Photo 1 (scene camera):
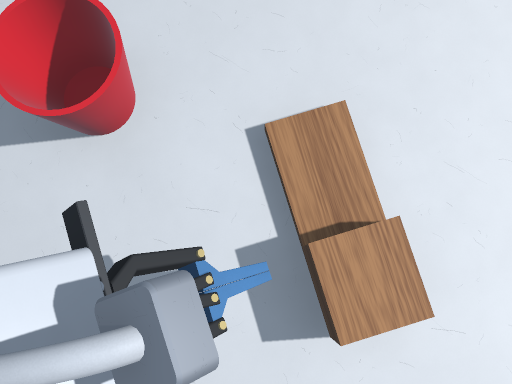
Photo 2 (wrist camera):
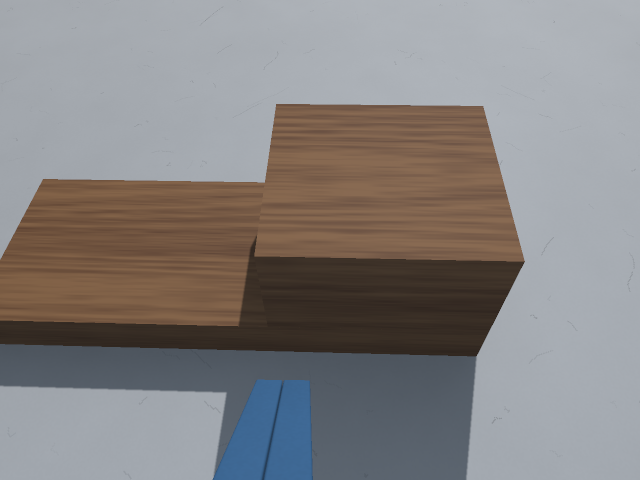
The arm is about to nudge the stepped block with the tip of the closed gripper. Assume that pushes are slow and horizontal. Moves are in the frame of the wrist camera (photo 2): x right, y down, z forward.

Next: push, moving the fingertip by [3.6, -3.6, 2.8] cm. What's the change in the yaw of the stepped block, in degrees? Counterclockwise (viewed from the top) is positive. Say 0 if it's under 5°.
15
